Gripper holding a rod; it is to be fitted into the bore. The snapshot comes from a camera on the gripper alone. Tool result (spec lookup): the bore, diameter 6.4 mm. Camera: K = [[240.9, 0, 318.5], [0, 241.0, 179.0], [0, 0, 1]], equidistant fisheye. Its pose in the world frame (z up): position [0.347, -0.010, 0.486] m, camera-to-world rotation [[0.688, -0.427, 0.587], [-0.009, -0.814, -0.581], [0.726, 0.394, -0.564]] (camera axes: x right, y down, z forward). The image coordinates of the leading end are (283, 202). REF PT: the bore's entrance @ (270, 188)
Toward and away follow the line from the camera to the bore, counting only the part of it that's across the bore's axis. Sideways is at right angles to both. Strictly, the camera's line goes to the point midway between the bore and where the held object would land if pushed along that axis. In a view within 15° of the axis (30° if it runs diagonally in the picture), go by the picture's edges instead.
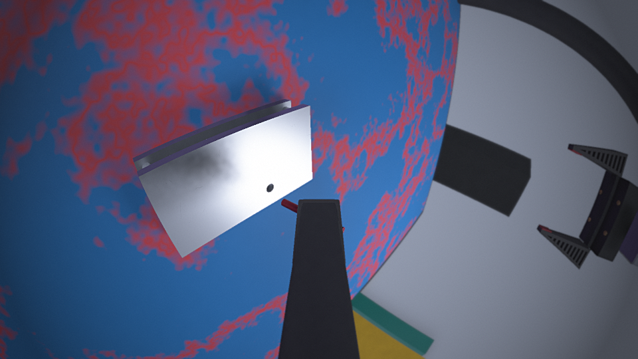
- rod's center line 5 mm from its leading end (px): (290, 205)
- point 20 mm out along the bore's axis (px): (290, 202)
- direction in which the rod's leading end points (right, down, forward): [-0.81, -0.33, 0.48]
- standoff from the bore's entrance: 1.7 cm
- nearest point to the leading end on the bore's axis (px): (287, 200)
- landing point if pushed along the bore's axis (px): (266, 189)
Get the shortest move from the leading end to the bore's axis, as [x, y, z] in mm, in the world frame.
[3.2, -0.6, 0.0]
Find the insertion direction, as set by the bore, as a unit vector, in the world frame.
[0.00, 0.00, -1.00]
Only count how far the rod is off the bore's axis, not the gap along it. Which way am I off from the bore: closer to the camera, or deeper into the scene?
Closer to the camera.
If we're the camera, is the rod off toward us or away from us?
toward us
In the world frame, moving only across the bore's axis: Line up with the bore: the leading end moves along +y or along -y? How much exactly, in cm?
-y, 0.1 cm
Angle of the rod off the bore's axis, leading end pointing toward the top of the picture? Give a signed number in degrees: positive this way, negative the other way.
-7
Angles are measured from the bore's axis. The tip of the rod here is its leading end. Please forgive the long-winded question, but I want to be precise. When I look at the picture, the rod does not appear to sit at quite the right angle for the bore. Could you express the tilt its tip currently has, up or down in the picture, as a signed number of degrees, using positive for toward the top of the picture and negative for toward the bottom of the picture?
-7°
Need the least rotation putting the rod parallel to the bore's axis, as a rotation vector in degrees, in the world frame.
[0, -8, 0]
